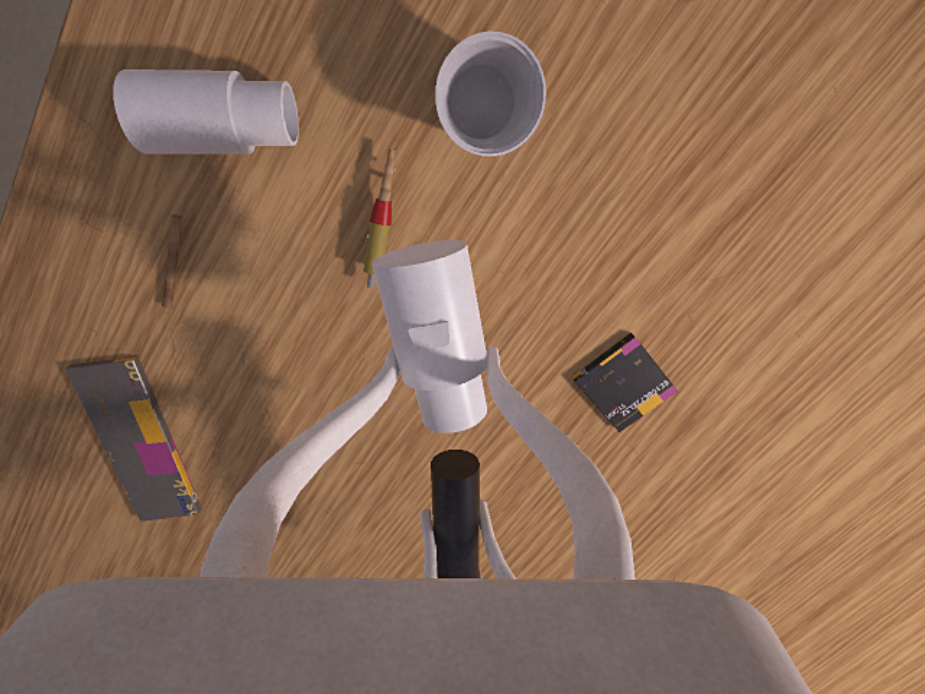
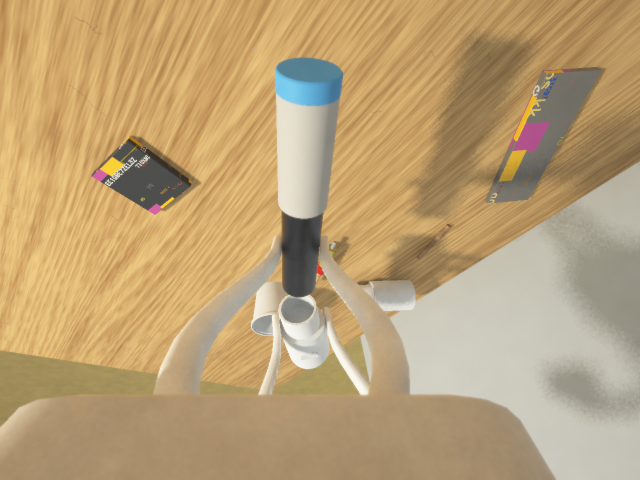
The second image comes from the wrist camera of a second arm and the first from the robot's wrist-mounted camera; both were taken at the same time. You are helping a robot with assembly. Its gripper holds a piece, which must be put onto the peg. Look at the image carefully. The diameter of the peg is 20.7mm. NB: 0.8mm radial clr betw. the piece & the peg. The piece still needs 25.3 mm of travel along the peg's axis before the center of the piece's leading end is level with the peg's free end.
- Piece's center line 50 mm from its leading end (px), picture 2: (306, 340)
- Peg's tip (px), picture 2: (298, 283)
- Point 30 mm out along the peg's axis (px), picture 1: (453, 401)
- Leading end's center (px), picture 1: (455, 414)
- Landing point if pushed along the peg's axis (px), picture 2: (298, 285)
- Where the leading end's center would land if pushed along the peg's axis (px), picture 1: (456, 466)
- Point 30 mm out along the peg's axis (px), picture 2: (297, 309)
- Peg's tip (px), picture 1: (455, 464)
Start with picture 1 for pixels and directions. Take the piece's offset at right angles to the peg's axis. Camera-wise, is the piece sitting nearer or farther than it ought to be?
nearer
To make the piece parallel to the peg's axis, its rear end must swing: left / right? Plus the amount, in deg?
Right, 10°
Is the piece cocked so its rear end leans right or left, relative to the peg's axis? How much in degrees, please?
Left, 10°
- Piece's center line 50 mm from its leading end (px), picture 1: (428, 295)
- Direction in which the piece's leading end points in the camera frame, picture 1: [0.18, 0.90, 0.39]
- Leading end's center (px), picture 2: (297, 308)
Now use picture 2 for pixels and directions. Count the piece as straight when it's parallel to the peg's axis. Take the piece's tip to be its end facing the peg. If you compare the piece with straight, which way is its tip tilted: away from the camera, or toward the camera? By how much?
Toward the camera, 2 degrees
